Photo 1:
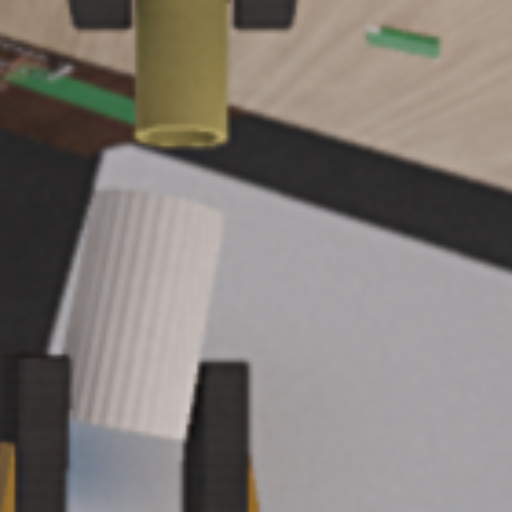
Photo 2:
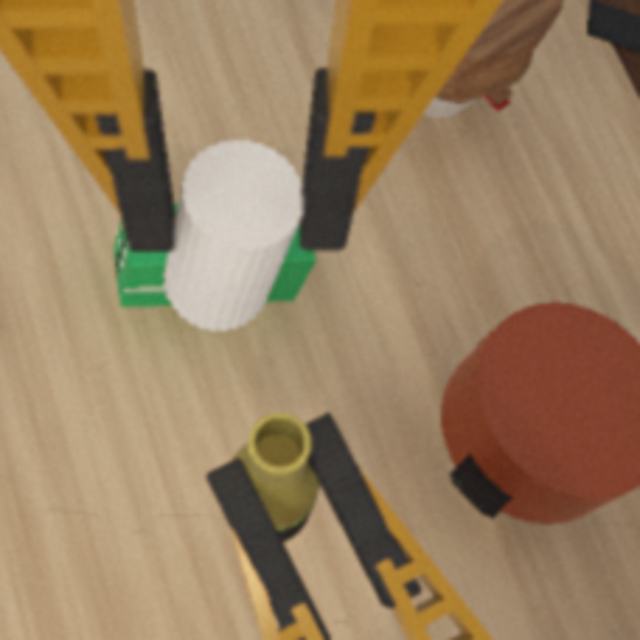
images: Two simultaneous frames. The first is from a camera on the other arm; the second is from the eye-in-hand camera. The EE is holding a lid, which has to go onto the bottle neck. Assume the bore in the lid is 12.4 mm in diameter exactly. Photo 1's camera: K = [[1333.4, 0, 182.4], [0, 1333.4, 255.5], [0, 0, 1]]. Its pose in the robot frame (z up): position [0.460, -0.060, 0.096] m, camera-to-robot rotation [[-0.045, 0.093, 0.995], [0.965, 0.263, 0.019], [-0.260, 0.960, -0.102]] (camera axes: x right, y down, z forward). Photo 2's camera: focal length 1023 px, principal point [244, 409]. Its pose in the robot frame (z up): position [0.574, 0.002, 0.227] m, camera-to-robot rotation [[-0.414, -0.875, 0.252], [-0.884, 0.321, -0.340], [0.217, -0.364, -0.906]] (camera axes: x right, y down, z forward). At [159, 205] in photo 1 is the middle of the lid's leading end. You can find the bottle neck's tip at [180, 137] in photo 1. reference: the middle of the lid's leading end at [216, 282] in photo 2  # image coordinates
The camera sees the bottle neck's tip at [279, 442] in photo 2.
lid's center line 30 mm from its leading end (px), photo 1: [118, 423]
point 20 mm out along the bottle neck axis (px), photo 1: [178, 312]
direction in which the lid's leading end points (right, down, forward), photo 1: [0.18, -0.98, 0.13]
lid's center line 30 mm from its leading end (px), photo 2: [243, 195]
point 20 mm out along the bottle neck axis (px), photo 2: [284, 413]
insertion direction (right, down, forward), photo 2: [0.00, 0.25, 0.97]
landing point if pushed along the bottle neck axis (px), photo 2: [216, 289]
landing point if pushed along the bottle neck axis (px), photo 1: [159, 183]
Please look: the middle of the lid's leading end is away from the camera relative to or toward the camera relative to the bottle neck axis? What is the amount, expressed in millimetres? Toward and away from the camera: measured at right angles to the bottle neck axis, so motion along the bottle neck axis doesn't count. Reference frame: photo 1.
away, 29.9 mm
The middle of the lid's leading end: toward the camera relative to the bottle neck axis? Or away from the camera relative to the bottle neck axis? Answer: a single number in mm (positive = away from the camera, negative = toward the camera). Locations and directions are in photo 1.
29.9
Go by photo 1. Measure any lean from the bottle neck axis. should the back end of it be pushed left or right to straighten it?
right
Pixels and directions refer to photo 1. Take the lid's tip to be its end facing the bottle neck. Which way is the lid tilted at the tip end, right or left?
Right
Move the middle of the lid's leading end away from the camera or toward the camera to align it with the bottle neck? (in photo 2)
toward
